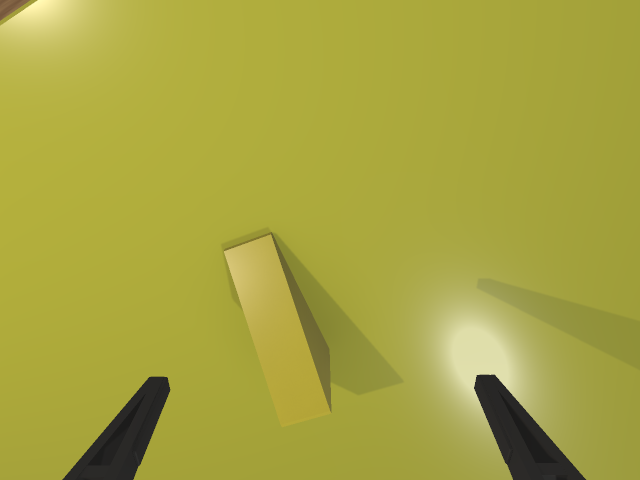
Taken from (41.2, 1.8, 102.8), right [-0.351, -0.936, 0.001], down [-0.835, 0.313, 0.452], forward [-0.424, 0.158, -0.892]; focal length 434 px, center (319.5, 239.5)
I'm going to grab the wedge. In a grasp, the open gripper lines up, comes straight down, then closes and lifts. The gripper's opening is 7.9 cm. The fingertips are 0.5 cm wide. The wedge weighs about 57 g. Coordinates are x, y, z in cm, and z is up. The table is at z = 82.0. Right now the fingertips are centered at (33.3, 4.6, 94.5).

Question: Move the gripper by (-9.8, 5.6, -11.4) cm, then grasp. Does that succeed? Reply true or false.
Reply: false
